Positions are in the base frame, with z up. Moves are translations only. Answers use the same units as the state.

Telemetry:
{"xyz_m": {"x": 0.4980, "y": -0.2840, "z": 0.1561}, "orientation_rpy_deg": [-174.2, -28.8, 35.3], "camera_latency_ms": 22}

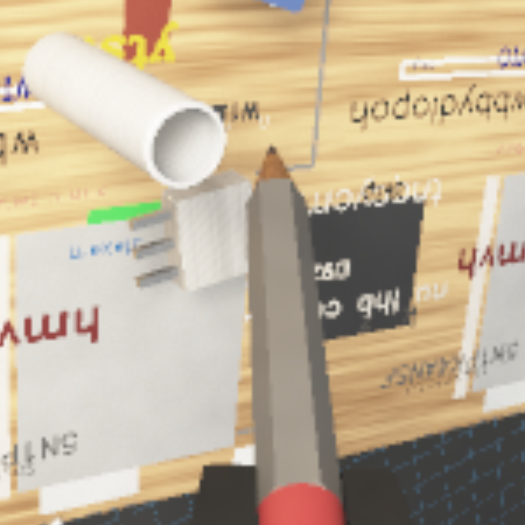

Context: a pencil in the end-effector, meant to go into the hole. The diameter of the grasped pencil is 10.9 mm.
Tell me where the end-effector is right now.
{"x": 0.4980, "y": -0.2840, "z": 0.1561}

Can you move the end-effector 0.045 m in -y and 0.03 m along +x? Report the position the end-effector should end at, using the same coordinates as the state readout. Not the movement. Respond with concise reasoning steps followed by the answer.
Now at {"x": 0.4980, "y": -0.2840, "z": 0.1561}
Move by {"x": 0.0300, "y": -0.0450, "z": 0.0000}
x: 0.4980 + 0.0300 = 0.5280
y: -0.2840 - 0.0450 = -0.3290
z: 0.1561 + 0.0000 = 0.1561
So: {"x": 0.5280, "y": -0.3290, "z": 0.1561}

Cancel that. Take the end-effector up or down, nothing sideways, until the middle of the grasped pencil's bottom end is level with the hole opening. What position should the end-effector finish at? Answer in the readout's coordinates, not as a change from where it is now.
{"x": 0.4980, "y": -0.2840, "z": 0.1557}
